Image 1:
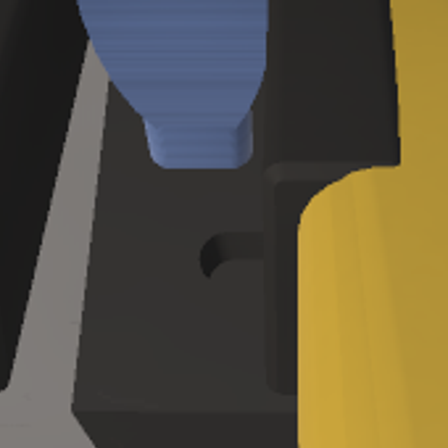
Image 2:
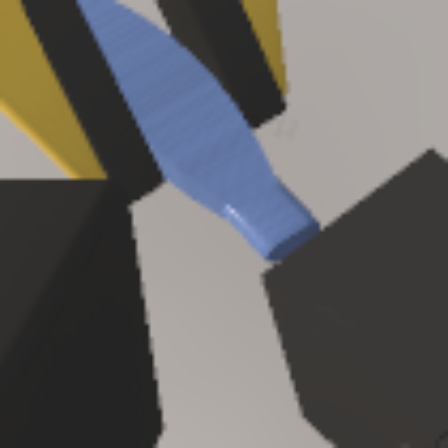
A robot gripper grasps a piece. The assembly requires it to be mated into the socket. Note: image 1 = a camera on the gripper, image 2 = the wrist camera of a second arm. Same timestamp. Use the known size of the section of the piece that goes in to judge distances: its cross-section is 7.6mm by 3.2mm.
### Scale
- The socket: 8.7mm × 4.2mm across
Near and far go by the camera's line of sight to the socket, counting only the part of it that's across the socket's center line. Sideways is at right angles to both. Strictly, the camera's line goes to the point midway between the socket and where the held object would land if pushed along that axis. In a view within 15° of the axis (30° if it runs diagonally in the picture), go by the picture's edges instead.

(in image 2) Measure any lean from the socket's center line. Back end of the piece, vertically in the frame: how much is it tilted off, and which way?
4°, up
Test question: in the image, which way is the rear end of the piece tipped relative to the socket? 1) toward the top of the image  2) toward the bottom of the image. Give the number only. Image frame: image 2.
1
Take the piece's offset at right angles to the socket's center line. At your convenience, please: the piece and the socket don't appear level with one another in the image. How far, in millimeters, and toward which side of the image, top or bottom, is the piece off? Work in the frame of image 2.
Toward the bottom, 4.1 mm
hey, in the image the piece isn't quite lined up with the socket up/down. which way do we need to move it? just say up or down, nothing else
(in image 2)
up
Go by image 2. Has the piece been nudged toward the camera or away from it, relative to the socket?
Away from it
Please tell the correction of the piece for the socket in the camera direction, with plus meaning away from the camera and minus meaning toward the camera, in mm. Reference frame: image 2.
-2.7 mm
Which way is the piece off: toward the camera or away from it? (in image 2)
Away from the camera, 2.7 mm.
